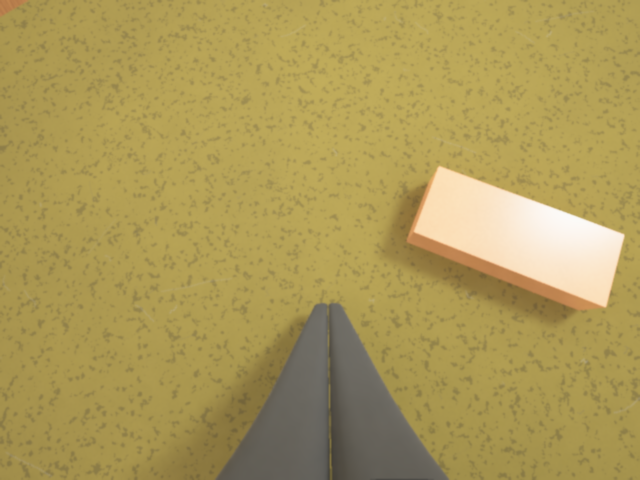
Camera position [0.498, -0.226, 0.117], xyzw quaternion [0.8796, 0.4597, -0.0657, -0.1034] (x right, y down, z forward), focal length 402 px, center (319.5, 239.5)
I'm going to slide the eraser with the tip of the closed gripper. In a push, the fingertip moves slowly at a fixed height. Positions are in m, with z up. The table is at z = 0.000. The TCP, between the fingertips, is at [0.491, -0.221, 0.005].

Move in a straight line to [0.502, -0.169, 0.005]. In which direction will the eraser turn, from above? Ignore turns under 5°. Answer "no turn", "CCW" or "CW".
CW

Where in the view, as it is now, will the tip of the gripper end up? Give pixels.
[500, 236]

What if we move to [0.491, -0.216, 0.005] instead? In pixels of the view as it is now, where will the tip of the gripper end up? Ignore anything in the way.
[344, 297]
